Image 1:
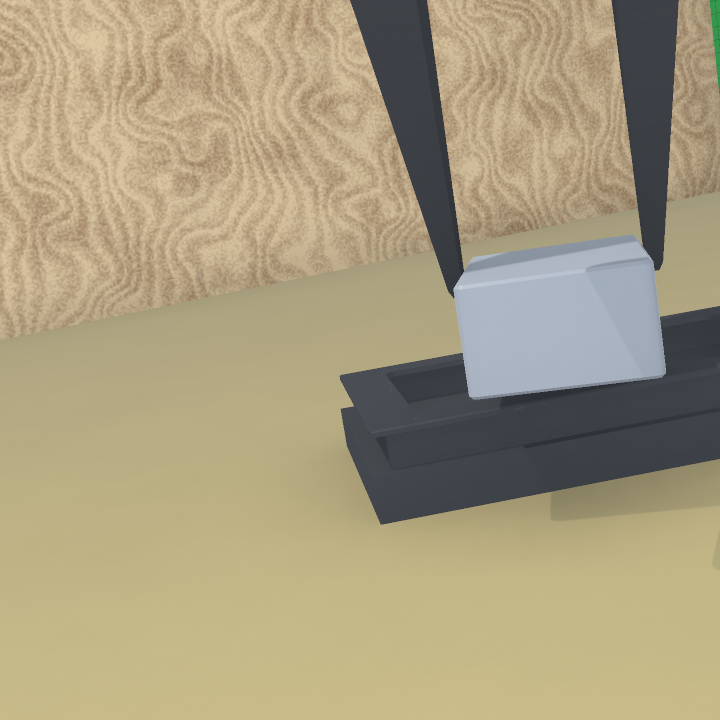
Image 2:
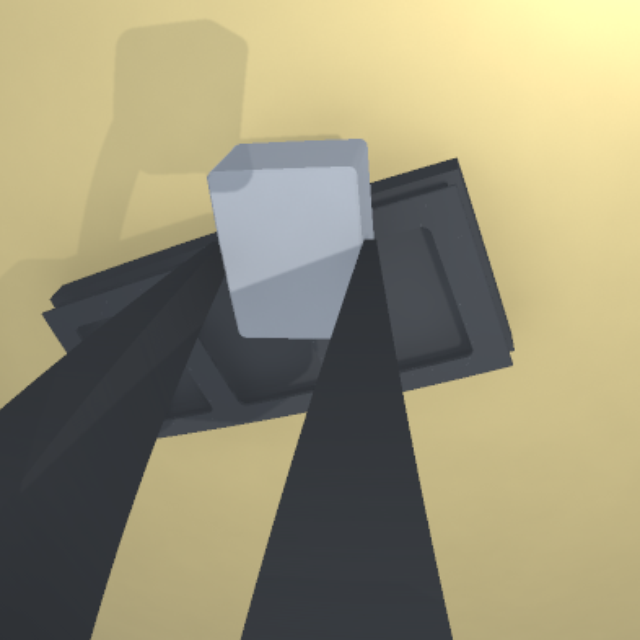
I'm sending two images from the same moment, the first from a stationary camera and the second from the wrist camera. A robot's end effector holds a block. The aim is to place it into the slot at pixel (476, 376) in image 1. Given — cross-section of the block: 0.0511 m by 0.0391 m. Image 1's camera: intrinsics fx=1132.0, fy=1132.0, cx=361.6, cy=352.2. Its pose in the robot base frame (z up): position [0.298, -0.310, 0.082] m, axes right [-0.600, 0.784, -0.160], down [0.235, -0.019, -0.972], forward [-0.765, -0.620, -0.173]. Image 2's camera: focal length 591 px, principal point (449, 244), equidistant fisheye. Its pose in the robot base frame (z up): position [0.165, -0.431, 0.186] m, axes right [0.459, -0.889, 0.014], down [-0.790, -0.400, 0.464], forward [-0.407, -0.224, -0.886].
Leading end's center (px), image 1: (565, 363)
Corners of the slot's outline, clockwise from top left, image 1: (384, 373), (527, 346), (586, 381), (415, 412)
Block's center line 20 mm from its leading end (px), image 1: (553, 273)
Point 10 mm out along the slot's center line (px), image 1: (471, 338)
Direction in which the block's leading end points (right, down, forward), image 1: [0.16, 0.97, 0.17]
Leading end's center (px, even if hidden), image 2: (308, 222)
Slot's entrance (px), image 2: (394, 309)
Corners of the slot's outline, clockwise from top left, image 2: (307, 259), (428, 224), (474, 355), (366, 380)
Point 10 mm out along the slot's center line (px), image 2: (392, 327)
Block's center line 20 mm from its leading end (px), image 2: (293, 255)
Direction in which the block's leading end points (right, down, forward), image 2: [-0.01, -0.46, 0.89]
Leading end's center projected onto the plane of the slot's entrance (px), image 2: (313, 210)
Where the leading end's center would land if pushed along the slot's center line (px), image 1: (570, 400)
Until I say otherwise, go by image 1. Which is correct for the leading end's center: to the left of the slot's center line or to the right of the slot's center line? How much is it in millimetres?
Right, 21.0 mm
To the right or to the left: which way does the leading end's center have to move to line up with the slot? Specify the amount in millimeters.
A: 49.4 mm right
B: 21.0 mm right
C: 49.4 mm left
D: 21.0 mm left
D
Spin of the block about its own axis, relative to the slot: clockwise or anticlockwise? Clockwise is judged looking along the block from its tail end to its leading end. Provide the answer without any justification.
Clockwise
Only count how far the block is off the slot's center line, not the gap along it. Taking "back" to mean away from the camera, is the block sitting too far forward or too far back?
too far forward
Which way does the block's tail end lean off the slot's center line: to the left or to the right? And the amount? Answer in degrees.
0°
